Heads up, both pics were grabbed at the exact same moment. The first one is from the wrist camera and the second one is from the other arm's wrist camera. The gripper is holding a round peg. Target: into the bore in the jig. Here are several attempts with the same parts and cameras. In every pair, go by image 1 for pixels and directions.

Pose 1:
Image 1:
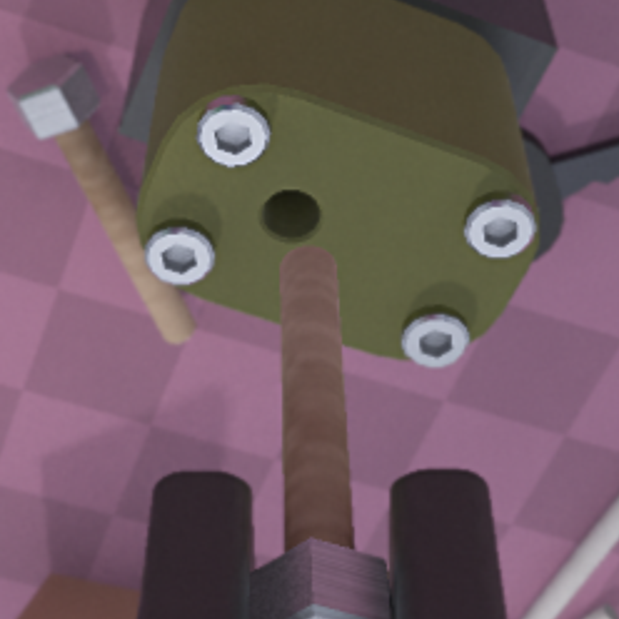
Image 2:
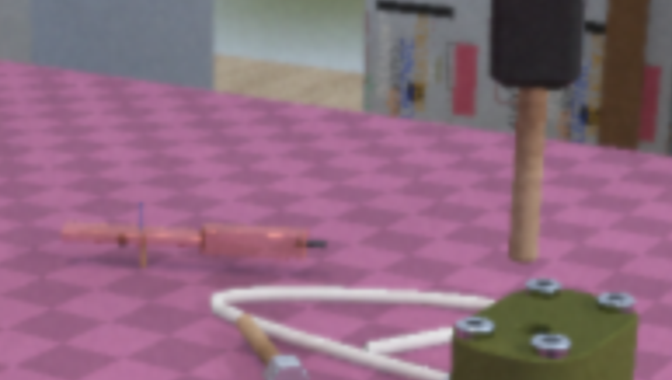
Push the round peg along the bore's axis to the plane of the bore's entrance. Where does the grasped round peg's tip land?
(308, 191)
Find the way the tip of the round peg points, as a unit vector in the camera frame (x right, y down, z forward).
[-0.03, -0.56, 0.83]

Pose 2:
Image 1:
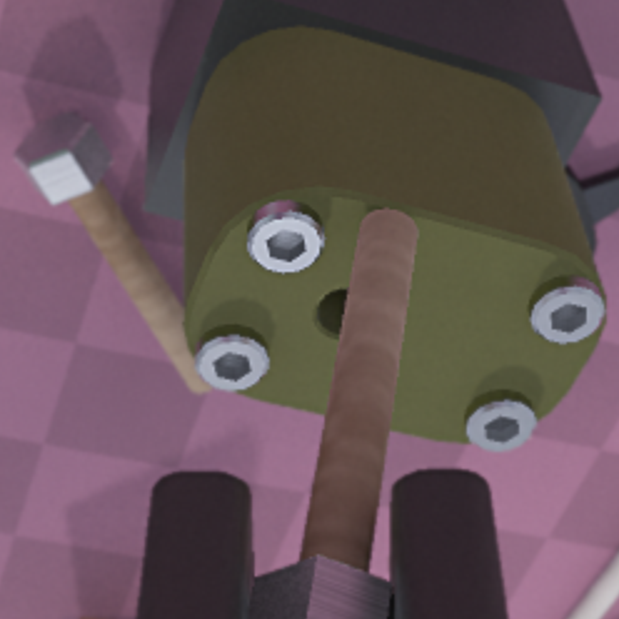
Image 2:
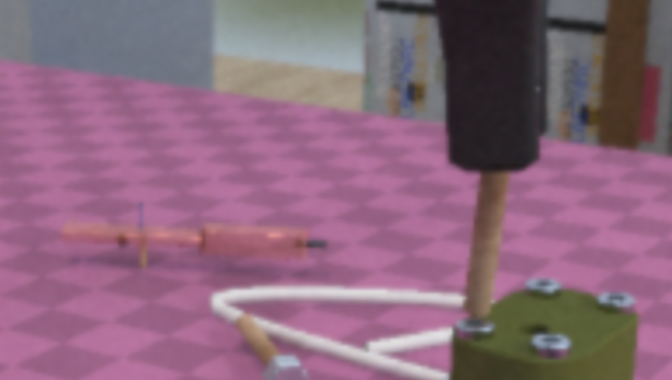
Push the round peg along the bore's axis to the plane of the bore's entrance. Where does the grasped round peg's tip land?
(388, 219)
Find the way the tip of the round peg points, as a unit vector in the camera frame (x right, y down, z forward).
[0.14, -0.67, 0.73]

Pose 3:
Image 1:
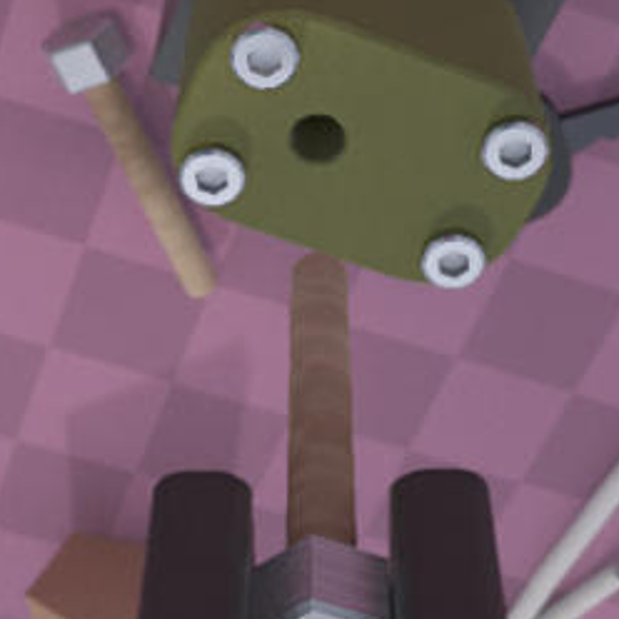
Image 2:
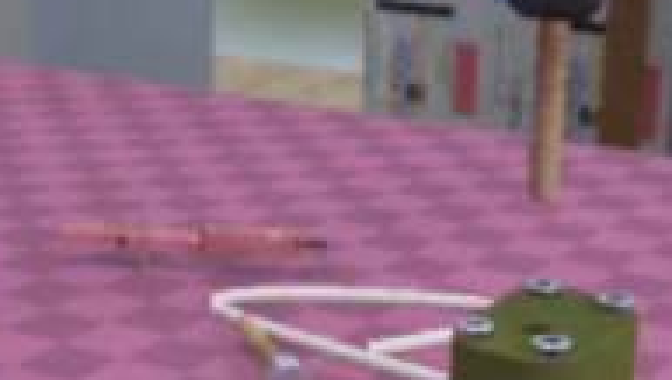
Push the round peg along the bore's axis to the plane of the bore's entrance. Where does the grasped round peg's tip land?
(317, 139)
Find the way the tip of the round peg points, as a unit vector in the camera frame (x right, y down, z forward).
[0.00, -0.54, 0.84]

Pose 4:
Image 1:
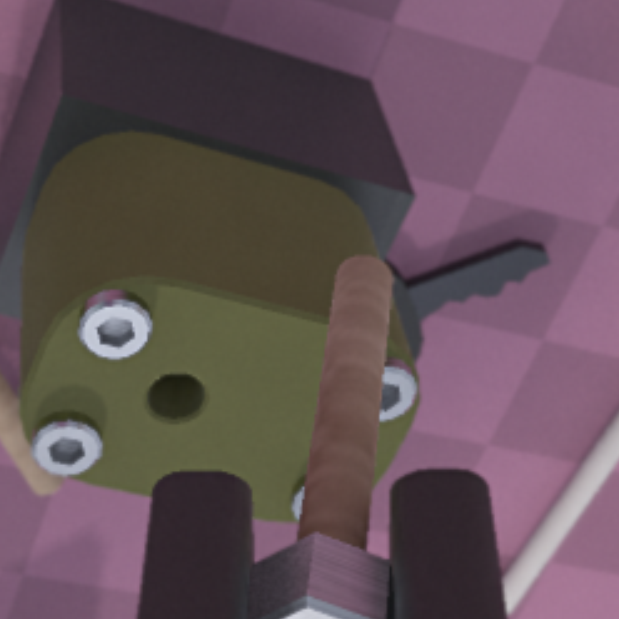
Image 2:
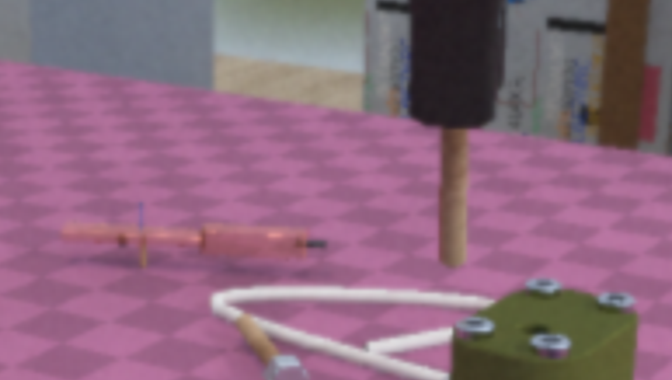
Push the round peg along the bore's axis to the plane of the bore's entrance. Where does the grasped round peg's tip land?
(354, 240)
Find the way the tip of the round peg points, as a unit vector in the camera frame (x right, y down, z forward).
[0.09, -0.53, 0.84]

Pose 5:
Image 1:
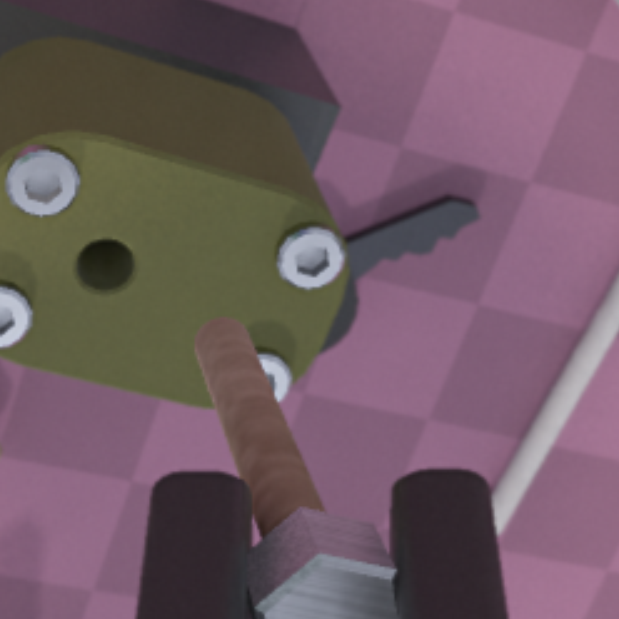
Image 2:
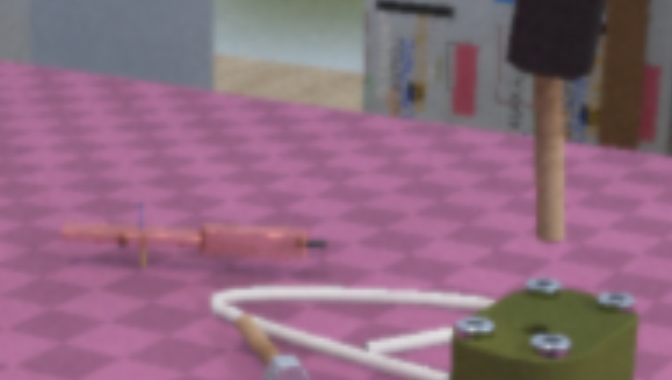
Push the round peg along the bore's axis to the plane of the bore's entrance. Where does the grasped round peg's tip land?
(202, 272)
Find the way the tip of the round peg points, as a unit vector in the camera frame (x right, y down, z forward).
[-0.22, -0.34, 0.91]

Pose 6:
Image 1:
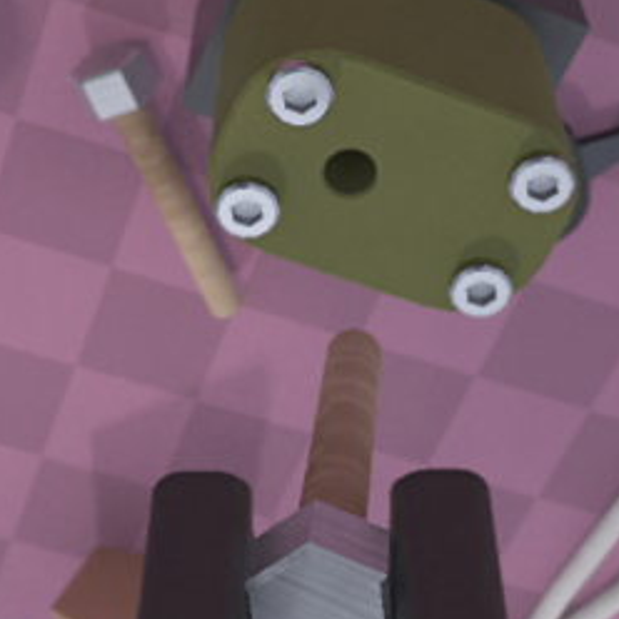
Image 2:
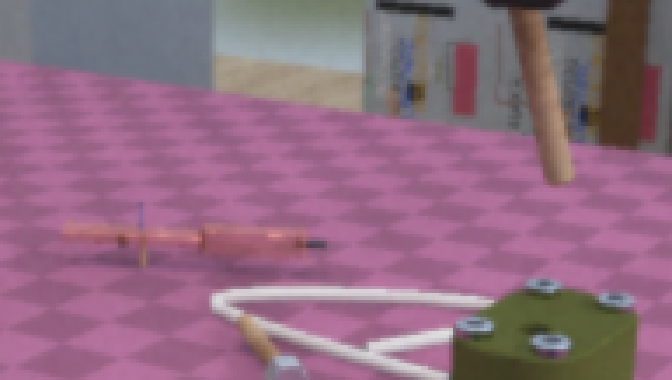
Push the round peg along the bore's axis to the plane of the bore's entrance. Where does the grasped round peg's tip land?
(348, 197)
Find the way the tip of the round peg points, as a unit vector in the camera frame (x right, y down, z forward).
[0.08, -0.31, 0.95]
